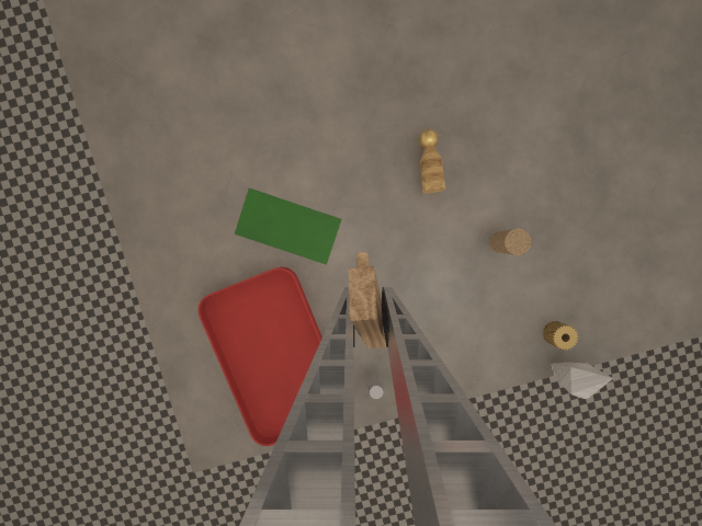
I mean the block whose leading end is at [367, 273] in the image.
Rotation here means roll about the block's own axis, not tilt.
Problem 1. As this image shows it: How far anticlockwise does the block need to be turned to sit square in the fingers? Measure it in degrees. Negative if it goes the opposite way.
-9.5

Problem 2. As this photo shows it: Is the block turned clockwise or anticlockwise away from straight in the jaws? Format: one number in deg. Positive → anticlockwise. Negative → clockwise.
+9.5

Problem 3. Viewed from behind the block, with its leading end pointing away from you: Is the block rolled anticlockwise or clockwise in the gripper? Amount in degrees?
anticlockwise, 9.5°
